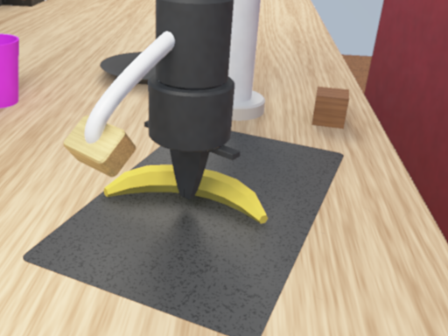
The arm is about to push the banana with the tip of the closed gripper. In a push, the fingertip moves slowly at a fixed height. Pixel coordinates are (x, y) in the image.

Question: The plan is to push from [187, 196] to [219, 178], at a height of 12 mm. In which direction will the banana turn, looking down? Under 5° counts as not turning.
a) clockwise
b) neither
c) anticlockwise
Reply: c
